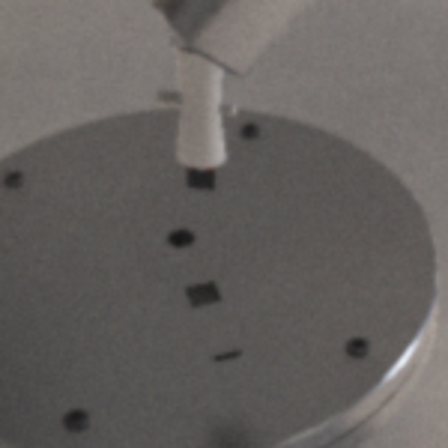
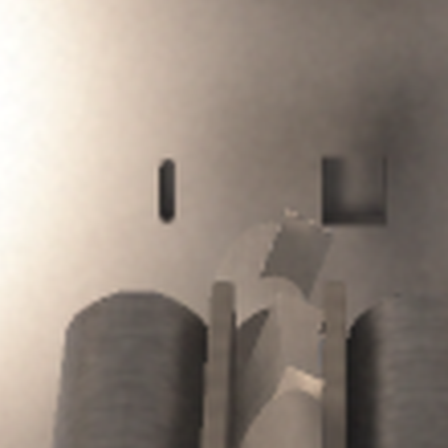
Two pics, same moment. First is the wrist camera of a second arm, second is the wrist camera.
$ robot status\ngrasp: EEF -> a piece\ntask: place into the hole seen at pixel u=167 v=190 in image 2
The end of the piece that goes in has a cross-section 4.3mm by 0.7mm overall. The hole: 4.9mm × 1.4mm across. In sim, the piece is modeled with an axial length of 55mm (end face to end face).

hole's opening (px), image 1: [227, 356]
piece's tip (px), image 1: [201, 188]
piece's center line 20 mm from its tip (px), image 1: [200, 71]
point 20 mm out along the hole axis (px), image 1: [218, 265]
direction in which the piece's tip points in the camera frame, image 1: [-0.07, 0.80, 0.60]
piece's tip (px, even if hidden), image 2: [262, 255]
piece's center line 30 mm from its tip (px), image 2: [275, 403]
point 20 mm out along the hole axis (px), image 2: [145, 231]
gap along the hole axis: 28.2 mm
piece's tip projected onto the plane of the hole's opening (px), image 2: [275, 194]
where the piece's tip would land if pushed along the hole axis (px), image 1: [214, 319]
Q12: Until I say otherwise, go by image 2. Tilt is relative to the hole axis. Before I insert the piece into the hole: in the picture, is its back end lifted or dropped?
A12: Dropped
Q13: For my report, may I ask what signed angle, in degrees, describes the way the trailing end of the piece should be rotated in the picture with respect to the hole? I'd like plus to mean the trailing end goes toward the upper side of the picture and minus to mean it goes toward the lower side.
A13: +5.4°
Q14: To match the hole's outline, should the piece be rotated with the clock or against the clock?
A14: against
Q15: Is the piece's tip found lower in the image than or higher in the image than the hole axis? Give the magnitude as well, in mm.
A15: lower, 0.3 mm
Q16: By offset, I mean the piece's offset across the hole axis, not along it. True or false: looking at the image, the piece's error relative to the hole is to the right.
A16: True
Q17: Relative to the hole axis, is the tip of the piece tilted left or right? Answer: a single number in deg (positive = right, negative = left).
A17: -3.7
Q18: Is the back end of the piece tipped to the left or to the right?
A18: right
